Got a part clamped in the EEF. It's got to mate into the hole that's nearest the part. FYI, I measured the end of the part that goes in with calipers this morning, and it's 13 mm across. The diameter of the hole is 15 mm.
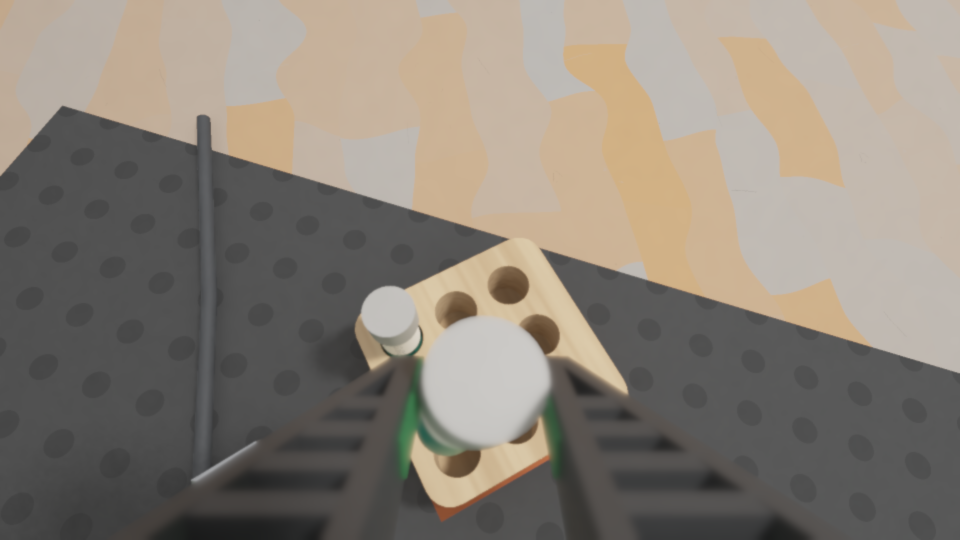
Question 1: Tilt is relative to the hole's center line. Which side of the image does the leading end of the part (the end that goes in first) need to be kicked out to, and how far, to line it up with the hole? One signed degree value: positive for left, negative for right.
-9°
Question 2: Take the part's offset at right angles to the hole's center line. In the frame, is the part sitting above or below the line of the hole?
Above
